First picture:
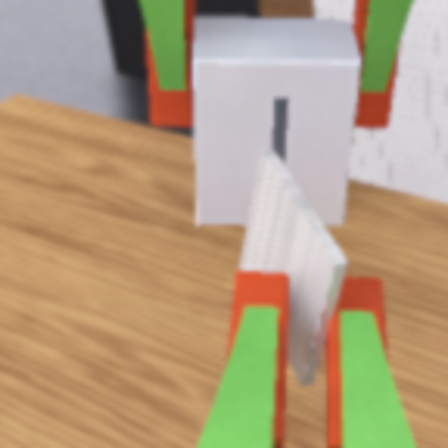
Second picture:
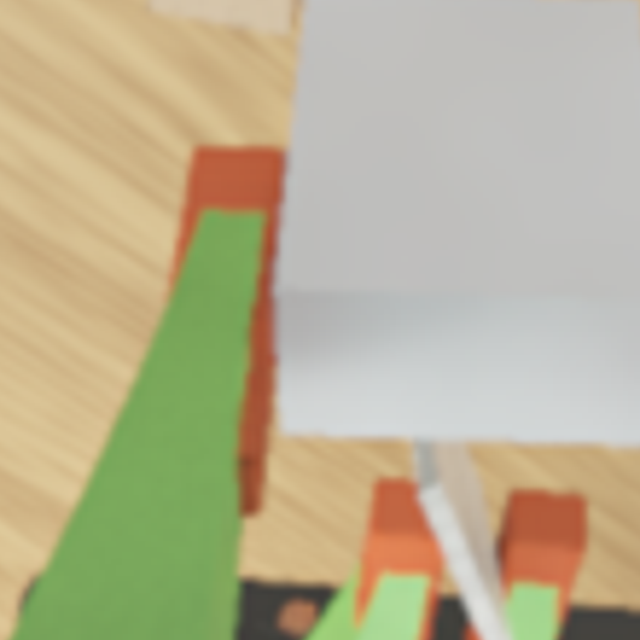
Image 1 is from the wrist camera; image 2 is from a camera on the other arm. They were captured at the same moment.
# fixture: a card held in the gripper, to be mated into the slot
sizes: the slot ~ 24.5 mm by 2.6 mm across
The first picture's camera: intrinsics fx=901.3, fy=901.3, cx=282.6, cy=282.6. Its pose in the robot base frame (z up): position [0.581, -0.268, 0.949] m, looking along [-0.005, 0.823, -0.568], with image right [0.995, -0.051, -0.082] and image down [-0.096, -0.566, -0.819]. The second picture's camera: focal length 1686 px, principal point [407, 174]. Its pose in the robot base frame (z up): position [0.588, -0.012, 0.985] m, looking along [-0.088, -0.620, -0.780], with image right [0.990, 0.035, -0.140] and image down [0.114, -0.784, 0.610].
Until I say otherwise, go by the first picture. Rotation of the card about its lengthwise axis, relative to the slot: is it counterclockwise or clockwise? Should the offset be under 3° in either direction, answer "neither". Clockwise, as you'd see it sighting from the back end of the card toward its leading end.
clockwise

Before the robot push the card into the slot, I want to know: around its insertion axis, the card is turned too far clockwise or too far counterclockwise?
Too far clockwise

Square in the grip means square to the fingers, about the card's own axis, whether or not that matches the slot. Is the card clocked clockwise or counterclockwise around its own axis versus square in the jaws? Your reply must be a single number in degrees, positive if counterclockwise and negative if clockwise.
-8

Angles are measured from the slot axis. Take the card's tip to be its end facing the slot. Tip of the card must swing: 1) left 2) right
2

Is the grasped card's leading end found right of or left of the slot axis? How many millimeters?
left, 5 mm

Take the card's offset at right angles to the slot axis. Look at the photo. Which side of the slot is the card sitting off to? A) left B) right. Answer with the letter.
A
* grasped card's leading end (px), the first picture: [255, 210]
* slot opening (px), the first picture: [278, 155]
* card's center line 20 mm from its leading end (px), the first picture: [295, 279]
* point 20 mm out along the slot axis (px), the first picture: [285, 217]
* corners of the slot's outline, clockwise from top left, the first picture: [274, 97], [288, 97], [282, 207], [269, 207]
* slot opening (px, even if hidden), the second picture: [474, 268]
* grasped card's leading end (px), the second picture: [414, 393]
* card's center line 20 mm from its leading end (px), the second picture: [463, 512]
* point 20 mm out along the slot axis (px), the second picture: [464, 407]
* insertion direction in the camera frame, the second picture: [0.02, -0.72, -0.70]
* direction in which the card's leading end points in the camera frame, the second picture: [-0.26, -0.71, -0.66]
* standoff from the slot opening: 18 mm
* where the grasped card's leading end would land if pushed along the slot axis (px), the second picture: [418, 267]
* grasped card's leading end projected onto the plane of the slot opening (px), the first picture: [252, 154]
